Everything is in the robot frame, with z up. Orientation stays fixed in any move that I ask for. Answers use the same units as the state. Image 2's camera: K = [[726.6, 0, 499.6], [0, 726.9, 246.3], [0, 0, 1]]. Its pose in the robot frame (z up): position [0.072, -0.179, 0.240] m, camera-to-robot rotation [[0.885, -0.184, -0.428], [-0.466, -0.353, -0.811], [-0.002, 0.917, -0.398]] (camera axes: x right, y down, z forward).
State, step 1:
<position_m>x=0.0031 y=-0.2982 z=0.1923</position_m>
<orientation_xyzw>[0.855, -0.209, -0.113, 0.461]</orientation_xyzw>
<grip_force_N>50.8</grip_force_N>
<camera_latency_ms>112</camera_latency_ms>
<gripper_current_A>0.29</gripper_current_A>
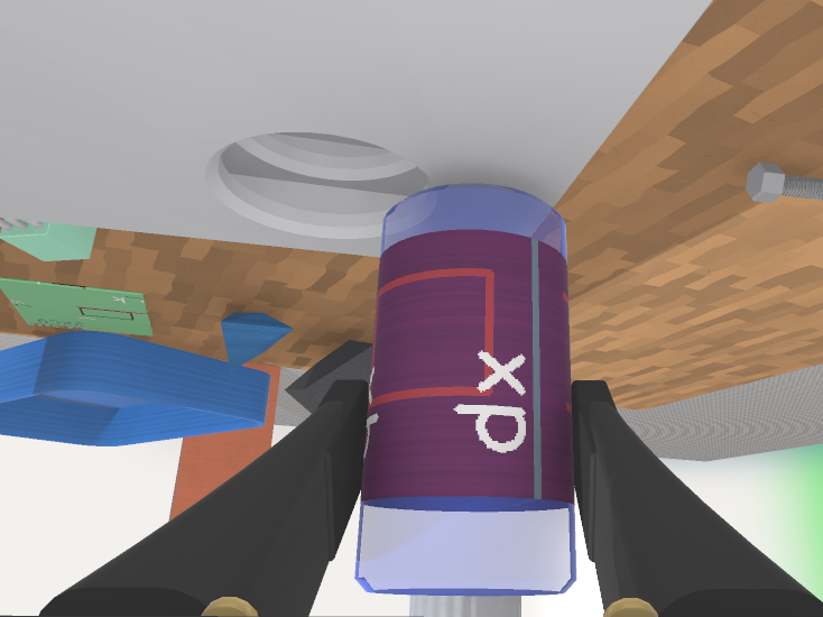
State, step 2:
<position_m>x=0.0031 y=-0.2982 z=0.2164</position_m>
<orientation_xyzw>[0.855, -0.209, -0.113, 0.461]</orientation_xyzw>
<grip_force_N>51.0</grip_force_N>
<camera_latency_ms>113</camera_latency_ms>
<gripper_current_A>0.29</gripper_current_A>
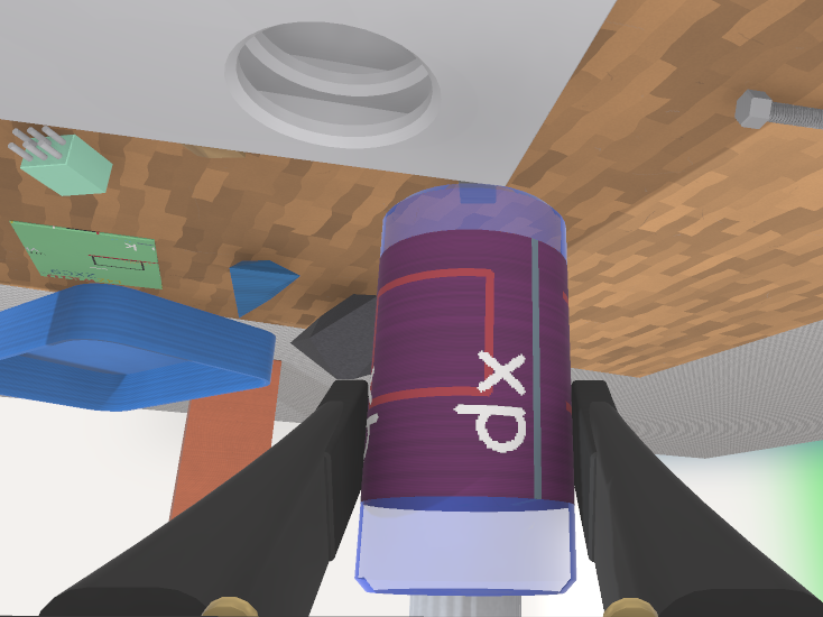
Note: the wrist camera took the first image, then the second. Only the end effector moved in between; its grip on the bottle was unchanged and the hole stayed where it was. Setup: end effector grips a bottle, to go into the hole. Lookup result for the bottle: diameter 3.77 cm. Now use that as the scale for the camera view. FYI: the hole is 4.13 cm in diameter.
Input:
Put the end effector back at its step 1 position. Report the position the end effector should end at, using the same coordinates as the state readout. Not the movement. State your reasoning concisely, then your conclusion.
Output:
Now at x=0.0031 y=-0.2982 z=0.2164
Move by x=0.0000 y=0.0000 z=-0.0241
x: 0.0031 + 0.0000 = 0.0031
y: -0.2982 + 0.0000 = -0.2982
z: 0.2164 - 0.0241 = 0.1923
So: x=0.0031 y=-0.2982 z=0.1923

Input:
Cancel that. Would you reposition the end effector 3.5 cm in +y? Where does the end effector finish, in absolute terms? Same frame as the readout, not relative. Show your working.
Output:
Now at x=0.0031 y=-0.2982 z=0.2164
Move by x=0.0000 y=0.0350 z=0.0000
x: 0.0031 + 0.0000 = 0.0031
y: -0.2982 + 0.0350 = -0.2632
z: 0.2164 + 0.0000 = 0.2164
So: x=0.0031 y=-0.2632 z=0.2164
